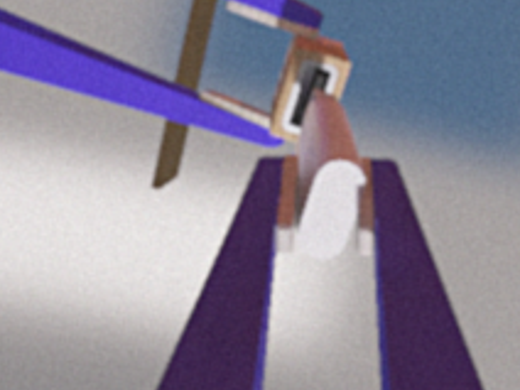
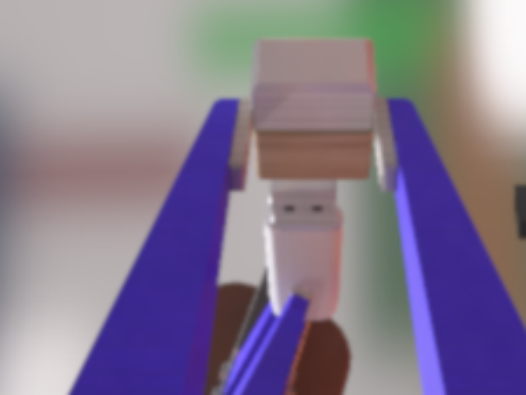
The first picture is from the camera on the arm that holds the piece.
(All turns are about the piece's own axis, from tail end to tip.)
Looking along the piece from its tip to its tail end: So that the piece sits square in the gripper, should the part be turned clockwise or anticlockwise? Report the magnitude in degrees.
16 deg clockwise
